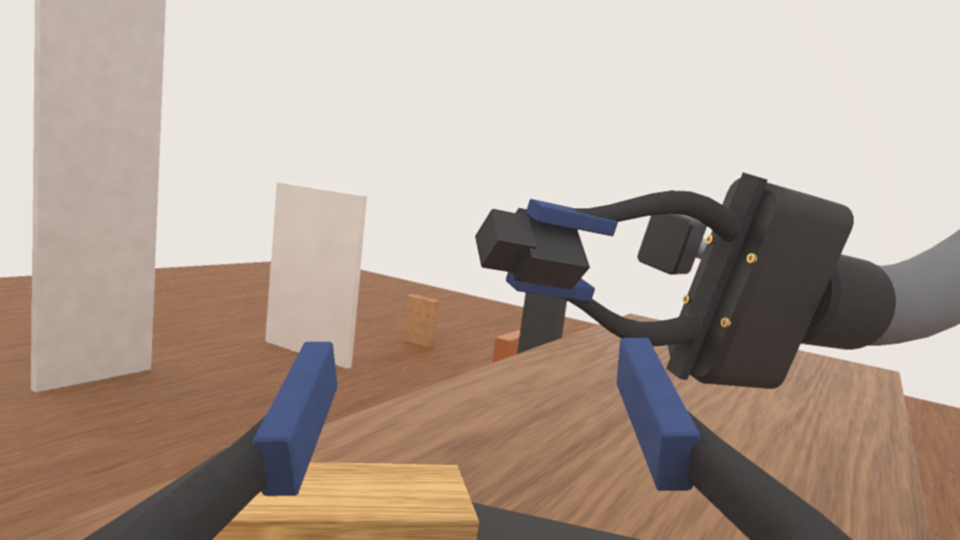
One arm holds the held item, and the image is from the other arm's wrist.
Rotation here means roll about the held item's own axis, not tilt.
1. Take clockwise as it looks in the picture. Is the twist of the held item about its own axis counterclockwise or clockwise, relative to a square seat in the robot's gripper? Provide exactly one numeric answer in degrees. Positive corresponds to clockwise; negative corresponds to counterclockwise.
32

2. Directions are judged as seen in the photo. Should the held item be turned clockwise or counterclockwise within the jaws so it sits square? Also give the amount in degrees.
32 deg counterclockwise

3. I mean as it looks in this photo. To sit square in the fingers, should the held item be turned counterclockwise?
yes
